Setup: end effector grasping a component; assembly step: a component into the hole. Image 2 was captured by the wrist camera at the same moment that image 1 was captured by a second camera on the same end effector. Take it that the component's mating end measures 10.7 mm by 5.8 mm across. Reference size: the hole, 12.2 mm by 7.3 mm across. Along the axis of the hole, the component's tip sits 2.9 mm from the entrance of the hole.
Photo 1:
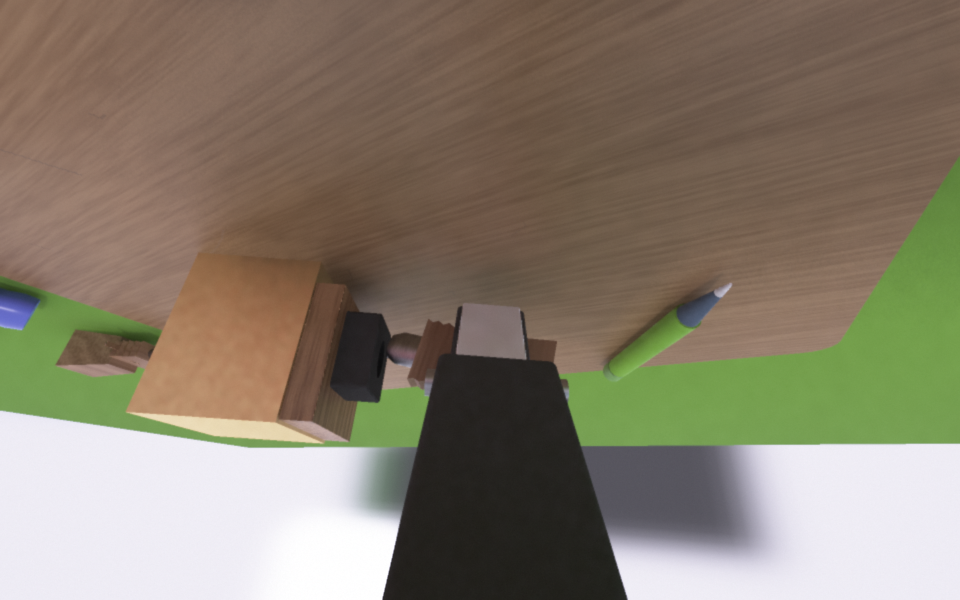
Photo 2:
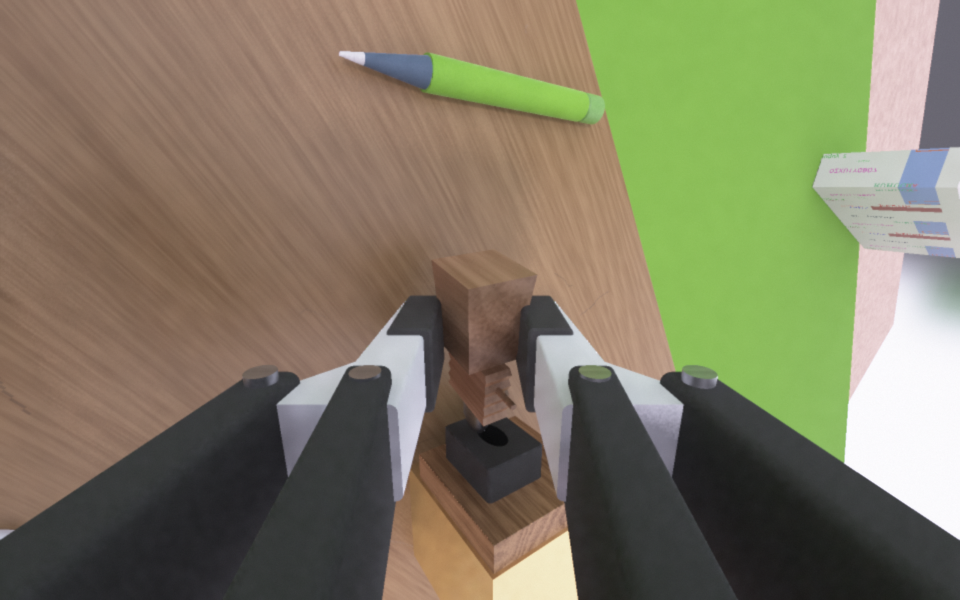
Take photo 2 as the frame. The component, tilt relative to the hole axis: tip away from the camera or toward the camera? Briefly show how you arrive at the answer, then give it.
If it were straight, the component would be seen about 57° from end-on
It's seen about 46° from end-on
Its back end leans 57 - 46 = 11° toward the camera, so its tip points away from the camera
Answer: away

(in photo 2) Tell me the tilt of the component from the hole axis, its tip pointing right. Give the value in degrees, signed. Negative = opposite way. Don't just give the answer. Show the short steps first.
Tip at [475, 424]
30 mm back along its center line: [479, 337]
If it were straight, that would be at [474, 327]
The difference has a component of 5.1 px right
At about 3.77 px/mm, that's 5.1 / 3.77 = 1.4 mm
Its back end leans asin(1.4 / 30) = 3° that way, so its tip points left
Answer: -3

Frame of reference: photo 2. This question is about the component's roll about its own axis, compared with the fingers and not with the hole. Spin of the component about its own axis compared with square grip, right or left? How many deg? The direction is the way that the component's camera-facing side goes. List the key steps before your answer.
Across its tip, its midline runs from [469, 426] to [481, 421]
Square in the fingers, that would run from [468, 424] to [482, 424]
So it's rolled about 30° right
Answer: 30 degrees right

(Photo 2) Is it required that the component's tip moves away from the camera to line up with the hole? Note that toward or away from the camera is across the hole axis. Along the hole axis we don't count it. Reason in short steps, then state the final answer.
Photo 2: tip at [475, 424], hole at [492, 434]
Photo 1: tip at [390, 345], hole at [380, 359]
Let g be the gap along the axis, d the offset away from photo 2's camera, and s the offset to the right in photo 2
s ≈ -4.9 mm
In photo 2 it looks 2.8 mm out along the axis: 0.82 g + 0.57 d + 0.01 s = 2.8
In photo 1 it looks -4.4 mm across the axis (down is positive): -0.61 d + 0.79 s = -4.4
Solving: g = 2.9 mm, d = 0.9 mm
Answer: no
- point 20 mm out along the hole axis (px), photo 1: [443, 363]
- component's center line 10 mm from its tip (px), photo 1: [420, 352]
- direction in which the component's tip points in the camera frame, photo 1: [-0.97, -0.20, 0.13]
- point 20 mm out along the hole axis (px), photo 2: [492, 372]
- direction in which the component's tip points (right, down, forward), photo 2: [-0.04, 0.89, 0.45]
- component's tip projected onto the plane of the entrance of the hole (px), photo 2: [475, 433]
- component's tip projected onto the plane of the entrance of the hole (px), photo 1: [380, 344]
